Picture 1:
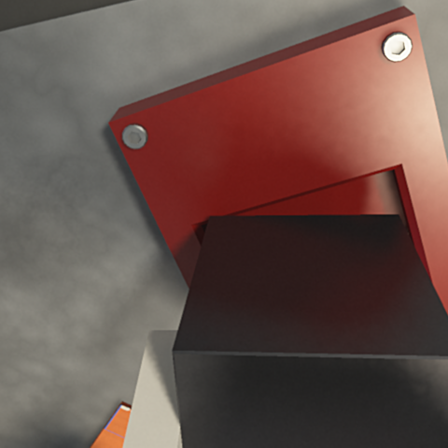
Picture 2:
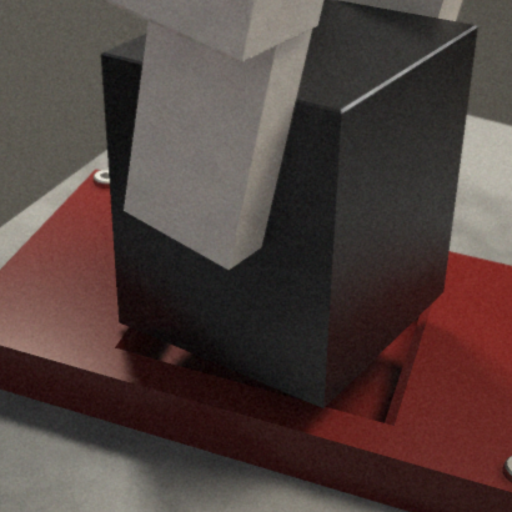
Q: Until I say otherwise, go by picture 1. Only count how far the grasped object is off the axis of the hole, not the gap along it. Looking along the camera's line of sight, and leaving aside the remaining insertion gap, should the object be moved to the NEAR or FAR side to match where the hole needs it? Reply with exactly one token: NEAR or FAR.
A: NEAR
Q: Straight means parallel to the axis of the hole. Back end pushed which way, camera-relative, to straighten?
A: Away from the camera.
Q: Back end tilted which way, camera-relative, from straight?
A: Toward the camera.
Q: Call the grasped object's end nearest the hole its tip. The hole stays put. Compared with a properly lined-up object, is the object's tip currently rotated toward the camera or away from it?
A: The tip is rotated 6° away from the camera.
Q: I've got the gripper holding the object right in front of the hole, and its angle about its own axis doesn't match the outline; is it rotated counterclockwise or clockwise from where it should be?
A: It's rotated 17° clockwise from where it should be.
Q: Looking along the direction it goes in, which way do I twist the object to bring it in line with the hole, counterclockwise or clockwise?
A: Twist it 17° counterclockwise.
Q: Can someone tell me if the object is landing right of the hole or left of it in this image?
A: It's landing left of it.
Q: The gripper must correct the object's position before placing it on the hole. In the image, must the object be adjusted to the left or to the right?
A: To the right
